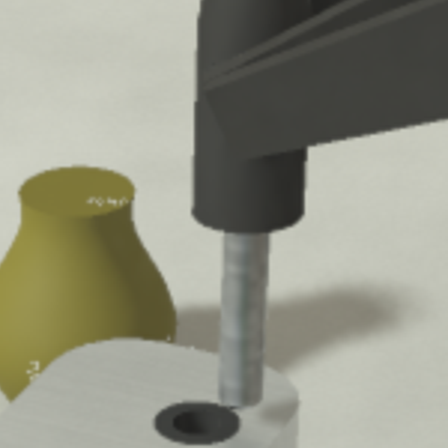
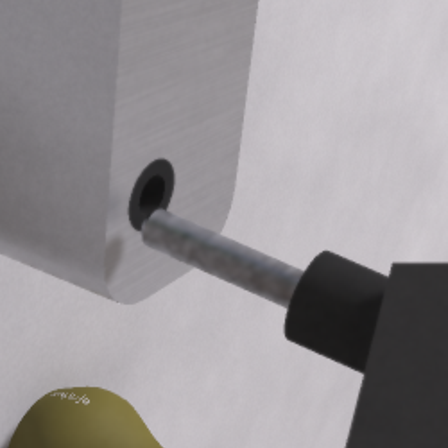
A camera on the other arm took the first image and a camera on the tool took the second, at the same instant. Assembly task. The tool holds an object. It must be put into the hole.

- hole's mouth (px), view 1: (197, 423)
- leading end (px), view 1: (240, 403)
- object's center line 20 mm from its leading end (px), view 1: (248, 190)
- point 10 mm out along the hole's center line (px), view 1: (200, 324)
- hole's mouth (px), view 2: (151, 195)
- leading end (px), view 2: (149, 225)
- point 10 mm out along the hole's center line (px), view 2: (237, 228)
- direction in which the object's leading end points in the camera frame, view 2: [-0.90, -0.39, 0.17]
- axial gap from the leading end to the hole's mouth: 2 mm
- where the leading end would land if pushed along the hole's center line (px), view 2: (130, 217)
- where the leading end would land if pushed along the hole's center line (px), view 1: (239, 424)
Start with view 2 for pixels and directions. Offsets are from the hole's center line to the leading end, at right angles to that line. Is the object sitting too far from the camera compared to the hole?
No
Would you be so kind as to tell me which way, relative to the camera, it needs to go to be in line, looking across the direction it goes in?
Away from the camera
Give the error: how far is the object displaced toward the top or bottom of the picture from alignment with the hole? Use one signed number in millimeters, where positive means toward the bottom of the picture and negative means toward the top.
+3 mm
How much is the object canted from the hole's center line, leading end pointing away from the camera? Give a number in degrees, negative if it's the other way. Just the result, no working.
-3.2
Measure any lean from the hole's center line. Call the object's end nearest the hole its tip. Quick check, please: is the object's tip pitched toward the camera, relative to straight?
Yes
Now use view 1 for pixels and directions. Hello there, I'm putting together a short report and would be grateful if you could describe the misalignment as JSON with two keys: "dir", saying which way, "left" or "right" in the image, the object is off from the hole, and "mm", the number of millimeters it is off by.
{"dir": "right", "mm": 4}
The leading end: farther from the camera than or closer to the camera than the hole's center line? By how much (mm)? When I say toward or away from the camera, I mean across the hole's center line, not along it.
0 mm
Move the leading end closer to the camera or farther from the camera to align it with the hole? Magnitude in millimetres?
0 mm
